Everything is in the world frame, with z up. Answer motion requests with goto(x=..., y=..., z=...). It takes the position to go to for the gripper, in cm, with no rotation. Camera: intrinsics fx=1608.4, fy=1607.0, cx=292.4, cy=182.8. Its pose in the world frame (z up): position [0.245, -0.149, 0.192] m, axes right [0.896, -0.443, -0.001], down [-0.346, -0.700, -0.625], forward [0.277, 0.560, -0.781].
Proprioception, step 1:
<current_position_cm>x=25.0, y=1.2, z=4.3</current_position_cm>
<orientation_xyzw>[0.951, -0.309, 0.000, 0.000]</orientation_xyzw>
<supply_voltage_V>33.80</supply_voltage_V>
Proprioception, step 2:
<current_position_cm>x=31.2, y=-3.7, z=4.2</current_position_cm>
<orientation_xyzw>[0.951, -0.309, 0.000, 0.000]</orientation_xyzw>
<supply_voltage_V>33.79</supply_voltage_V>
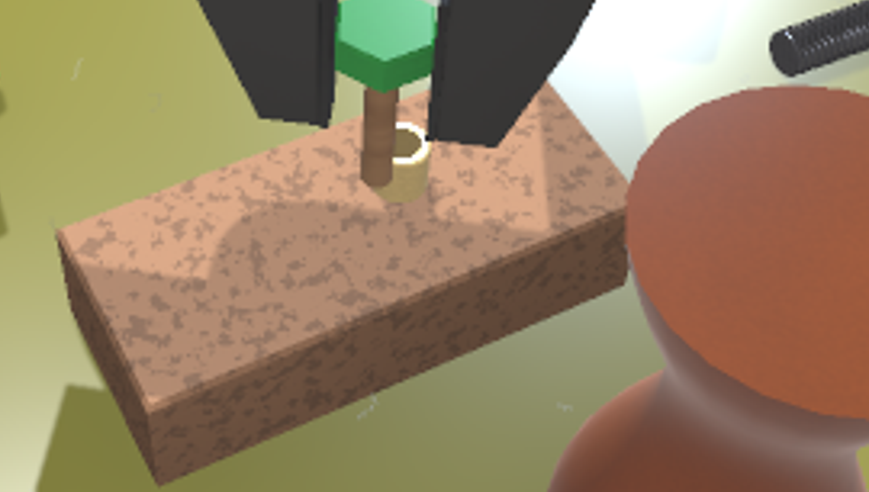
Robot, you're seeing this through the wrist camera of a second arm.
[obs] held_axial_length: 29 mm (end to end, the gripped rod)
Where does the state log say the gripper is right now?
x=31.2, y=-3.7, z=4.2
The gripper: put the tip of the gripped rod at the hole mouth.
goto(x=31.8, y=-3.3, z=4.2)
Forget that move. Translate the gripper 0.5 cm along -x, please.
goto(x=30.7, y=-3.7, z=4.2)
